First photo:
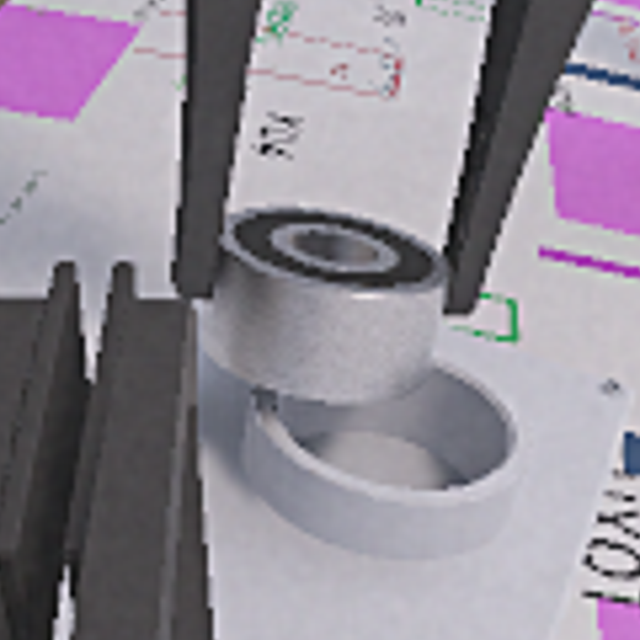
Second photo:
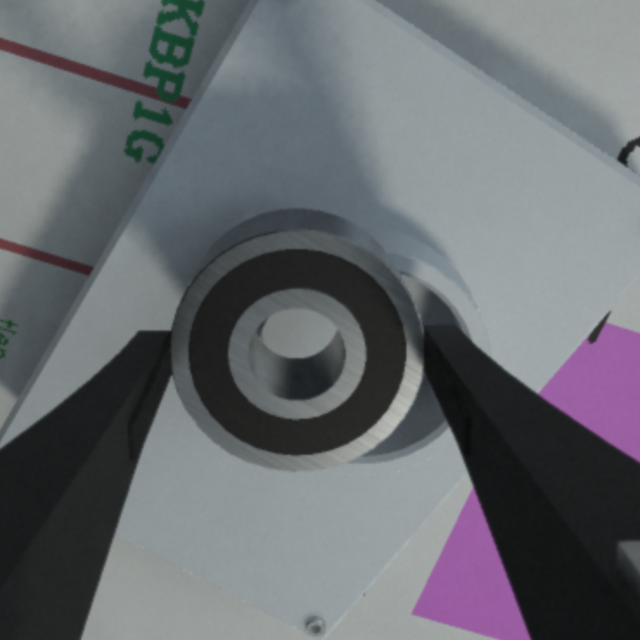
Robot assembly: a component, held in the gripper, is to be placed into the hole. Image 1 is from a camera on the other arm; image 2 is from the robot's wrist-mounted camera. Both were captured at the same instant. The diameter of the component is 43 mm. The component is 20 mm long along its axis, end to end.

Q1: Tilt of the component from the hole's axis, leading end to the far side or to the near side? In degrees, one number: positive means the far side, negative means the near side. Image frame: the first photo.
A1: -8
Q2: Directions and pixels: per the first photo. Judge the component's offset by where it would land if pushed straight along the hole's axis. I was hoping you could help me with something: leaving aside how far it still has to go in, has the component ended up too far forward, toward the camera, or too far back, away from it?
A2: back
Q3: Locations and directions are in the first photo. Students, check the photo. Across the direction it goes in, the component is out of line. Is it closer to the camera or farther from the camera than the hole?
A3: Farther
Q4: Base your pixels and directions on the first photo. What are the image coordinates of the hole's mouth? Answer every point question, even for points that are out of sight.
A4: x=394, y=411
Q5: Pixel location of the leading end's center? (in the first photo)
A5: x=314, y=349
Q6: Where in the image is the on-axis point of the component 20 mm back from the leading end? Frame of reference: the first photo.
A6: x=333, y=248
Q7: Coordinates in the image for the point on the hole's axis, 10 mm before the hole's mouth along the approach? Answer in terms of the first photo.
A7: x=406, y=365
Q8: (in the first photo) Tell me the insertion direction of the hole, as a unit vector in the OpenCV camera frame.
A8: [-0.19, 0.81, 0.56]
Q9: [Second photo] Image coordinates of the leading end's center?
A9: x=296, y=318
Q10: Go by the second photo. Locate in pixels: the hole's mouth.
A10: x=361, y=369
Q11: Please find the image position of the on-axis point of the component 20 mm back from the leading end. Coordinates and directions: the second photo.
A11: x=297, y=354
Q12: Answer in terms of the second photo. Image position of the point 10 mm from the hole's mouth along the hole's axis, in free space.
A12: x=364, y=394
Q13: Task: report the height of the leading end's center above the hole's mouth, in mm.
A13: 4 mm
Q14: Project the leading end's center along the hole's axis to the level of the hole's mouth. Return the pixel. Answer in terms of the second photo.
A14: x=296, y=308
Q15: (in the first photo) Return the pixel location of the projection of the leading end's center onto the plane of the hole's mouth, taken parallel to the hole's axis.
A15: x=310, y=369
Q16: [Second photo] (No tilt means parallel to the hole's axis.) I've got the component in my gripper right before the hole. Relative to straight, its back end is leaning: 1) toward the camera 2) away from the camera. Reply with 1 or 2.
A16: 1
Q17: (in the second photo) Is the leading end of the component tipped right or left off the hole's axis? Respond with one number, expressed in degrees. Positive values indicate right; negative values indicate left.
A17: -2
